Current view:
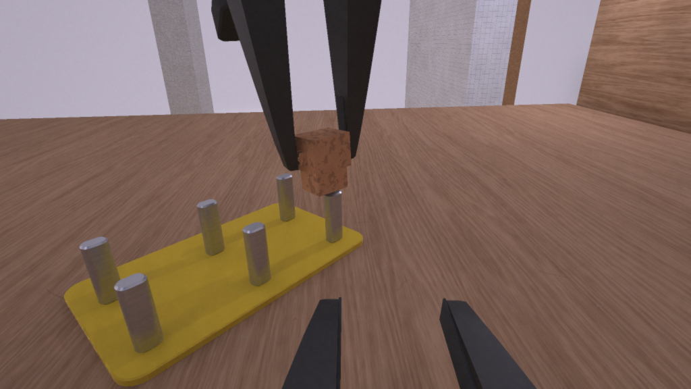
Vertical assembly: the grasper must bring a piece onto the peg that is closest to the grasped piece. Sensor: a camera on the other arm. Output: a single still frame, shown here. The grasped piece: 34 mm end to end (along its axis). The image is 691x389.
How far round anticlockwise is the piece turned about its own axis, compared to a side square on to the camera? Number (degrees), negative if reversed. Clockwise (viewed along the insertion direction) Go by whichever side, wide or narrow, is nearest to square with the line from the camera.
35

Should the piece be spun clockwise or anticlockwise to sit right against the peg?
anticlockwise

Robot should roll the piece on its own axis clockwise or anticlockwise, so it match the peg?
anticlockwise

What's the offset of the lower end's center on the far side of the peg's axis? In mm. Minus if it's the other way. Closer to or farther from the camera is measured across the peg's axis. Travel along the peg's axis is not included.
0

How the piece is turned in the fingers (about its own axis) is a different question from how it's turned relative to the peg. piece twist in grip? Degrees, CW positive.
-12°

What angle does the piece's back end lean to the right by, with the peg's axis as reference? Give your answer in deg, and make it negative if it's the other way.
-3

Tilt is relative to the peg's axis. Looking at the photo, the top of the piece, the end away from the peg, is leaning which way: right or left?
left

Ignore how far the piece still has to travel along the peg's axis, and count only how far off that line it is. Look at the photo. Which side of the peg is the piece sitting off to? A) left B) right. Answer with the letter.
A

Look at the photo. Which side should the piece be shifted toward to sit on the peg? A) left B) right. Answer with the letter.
B
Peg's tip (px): (332, 191)
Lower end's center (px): (325, 187)
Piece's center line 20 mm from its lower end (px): (322, 156)
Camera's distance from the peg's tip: 22.5 cm
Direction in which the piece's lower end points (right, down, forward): [0.07, 0.92, 0.38]
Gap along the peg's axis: 3 mm
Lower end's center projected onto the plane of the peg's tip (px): (325, 192)
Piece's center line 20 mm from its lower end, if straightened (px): (324, 156)
